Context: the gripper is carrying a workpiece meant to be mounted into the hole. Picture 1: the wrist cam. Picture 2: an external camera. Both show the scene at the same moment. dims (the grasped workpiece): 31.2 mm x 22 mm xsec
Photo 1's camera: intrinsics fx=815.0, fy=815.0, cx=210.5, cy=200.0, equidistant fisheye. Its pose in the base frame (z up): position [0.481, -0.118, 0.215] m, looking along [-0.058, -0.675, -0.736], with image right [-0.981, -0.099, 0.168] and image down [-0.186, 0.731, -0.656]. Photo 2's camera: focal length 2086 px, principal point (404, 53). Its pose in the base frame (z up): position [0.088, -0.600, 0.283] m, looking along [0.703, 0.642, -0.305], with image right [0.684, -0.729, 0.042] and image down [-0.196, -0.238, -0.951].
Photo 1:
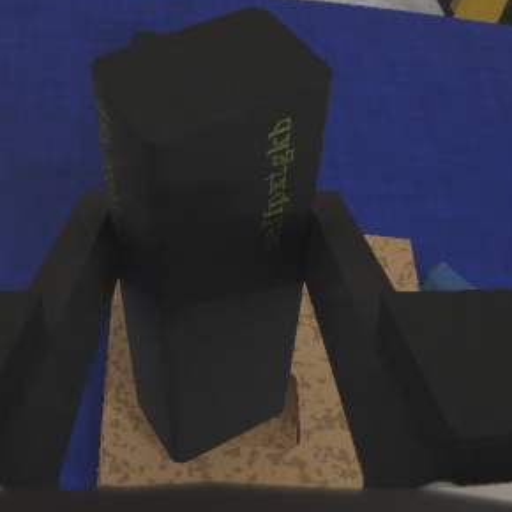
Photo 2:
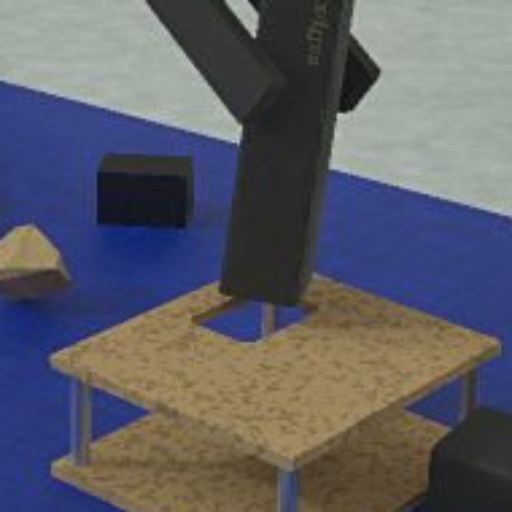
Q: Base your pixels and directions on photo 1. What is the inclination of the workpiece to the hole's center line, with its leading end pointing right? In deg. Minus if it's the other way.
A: 9
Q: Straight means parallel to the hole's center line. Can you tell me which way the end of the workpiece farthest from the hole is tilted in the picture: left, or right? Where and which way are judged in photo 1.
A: Left
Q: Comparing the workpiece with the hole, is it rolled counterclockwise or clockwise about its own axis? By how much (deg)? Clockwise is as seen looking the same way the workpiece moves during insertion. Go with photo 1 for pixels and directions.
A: counterclockwise, 30 degrees
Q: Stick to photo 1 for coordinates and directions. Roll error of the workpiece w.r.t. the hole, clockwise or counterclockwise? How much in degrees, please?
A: counterclockwise, 30 degrees
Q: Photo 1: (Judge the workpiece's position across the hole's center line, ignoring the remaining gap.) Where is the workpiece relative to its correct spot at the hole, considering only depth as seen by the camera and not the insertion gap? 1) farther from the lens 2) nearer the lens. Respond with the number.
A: 2
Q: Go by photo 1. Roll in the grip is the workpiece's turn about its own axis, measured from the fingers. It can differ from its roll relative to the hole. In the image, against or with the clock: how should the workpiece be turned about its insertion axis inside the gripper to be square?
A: with the clock
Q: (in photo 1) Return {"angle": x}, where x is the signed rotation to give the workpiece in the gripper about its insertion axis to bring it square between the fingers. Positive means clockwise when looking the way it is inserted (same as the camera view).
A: {"angle": 30}
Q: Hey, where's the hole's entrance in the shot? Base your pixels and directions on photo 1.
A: (236, 404)
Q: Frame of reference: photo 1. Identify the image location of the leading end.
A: (211, 403)
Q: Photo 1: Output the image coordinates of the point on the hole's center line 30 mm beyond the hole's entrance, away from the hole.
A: (262, 342)
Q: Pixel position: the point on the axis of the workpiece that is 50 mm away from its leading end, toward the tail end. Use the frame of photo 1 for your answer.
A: (211, 278)
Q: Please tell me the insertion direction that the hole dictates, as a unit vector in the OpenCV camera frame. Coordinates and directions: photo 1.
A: [-0.17, 0.66, 0.74]
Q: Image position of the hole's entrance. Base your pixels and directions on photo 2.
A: (255, 313)
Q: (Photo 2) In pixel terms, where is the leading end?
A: (265, 285)
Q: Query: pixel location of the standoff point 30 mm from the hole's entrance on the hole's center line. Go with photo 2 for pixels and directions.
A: (258, 213)
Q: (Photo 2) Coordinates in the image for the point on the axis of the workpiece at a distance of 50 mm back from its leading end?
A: (291, 113)
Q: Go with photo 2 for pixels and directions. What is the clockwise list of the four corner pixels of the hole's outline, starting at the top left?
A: (185, 320), (262, 284), (325, 307), (248, 345)
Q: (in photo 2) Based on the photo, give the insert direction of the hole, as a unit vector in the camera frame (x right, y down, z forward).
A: [-0.04, 0.95, 0.31]
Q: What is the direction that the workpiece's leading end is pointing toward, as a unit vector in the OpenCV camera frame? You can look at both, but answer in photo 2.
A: [-0.16, 0.97, 0.18]
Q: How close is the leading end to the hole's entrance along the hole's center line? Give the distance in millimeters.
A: 5.2 mm
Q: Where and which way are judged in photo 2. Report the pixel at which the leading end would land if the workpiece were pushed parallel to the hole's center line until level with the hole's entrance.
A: (265, 302)
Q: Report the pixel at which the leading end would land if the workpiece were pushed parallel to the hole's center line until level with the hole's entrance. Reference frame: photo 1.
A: (207, 412)
